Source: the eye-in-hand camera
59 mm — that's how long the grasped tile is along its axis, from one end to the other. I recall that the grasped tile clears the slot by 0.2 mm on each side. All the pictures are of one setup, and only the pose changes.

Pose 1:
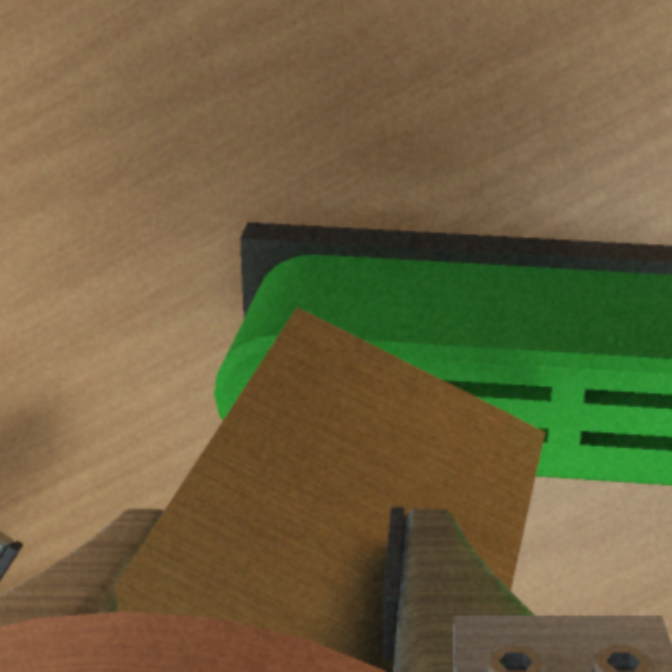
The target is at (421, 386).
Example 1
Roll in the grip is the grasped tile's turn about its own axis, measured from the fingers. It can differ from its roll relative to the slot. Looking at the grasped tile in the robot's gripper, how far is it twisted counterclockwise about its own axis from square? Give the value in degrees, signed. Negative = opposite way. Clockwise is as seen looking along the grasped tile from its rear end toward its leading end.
-24

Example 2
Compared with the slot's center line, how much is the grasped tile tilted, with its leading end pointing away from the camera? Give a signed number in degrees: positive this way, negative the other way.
-4

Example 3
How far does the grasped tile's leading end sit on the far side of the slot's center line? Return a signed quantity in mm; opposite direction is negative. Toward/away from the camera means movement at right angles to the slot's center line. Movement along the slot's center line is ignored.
-8

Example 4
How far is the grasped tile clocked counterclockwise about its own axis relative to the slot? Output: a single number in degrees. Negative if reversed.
-23

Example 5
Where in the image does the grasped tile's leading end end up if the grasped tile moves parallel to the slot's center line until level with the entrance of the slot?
(425, 338)

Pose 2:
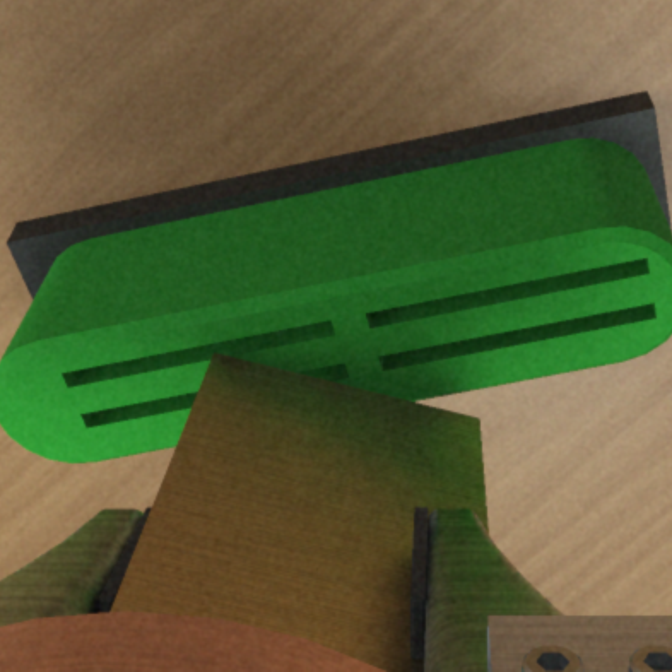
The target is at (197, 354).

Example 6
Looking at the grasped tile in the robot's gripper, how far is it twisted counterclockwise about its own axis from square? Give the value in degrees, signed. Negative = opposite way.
-16

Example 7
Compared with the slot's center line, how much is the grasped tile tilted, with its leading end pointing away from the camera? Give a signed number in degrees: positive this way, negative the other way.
8

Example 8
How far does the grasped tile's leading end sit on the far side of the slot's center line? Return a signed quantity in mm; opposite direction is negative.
1

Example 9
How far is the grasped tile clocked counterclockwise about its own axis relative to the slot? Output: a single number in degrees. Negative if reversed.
-28

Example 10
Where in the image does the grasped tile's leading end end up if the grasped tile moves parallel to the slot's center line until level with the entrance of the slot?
(347, 385)
